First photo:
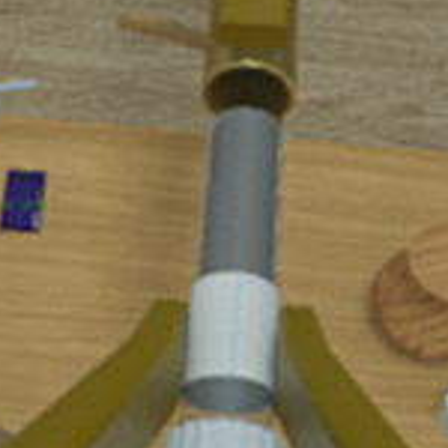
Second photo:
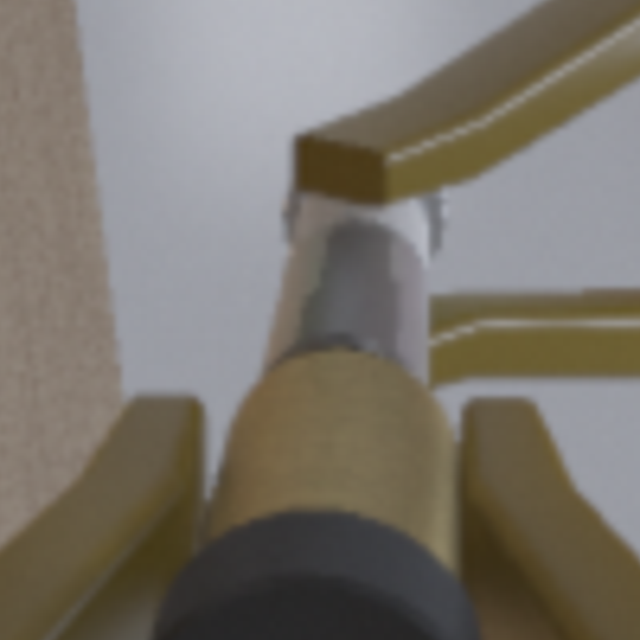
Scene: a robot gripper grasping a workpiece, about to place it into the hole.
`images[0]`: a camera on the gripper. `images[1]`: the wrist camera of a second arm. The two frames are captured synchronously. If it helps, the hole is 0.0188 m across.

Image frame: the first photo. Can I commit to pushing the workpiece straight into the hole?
Yes. It's lined up and straight, so guide it straight in.
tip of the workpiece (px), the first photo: x=246, y=131
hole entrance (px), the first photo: x=248, y=97
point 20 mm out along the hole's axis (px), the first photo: x=243, y=167
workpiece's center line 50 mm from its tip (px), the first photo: x=232, y=333
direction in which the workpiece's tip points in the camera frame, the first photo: [0.06, -0.83, 0.56]
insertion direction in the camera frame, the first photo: [0.06, -0.83, 0.56]
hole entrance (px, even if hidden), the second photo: x=341, y=458
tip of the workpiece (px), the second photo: x=339, y=421
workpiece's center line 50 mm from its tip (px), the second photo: x=357, y=269
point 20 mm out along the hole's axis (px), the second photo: x=349, y=383
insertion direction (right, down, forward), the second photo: [-0.02, 0.28, -0.96]
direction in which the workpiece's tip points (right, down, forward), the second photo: [-0.02, 0.28, -0.96]
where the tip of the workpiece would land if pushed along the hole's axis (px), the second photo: x=334, y=458
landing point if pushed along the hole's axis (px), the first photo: x=248, y=99
